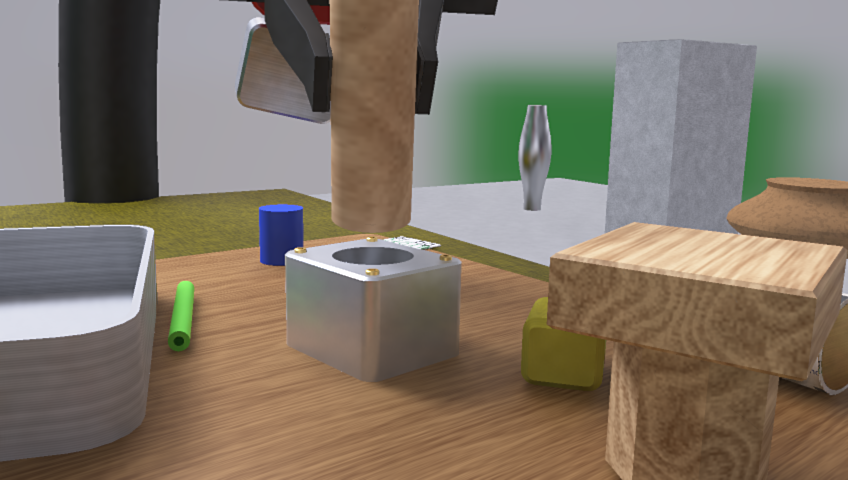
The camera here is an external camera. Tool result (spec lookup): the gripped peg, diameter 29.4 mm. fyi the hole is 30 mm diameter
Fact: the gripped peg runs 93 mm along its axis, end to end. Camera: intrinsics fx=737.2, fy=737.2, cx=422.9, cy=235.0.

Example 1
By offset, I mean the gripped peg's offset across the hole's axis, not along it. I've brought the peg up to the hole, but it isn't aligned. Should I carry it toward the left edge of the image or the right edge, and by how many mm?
The right edge, 0.7 mm
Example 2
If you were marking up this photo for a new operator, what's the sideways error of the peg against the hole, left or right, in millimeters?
Left, 0.7 mm
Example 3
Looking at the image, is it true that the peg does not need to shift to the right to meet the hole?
No
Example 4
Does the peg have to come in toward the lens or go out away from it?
in
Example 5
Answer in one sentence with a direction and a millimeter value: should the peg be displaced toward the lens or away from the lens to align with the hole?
It should be displaced 5.7 mm toward the lens.
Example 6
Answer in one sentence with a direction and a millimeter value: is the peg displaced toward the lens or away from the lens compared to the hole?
It is displaced 5.7 mm away from the lens.
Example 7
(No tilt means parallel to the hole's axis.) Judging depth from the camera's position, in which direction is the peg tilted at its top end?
Toward the camera's position
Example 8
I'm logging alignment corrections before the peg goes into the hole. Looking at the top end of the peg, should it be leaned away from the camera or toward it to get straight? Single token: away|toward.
away
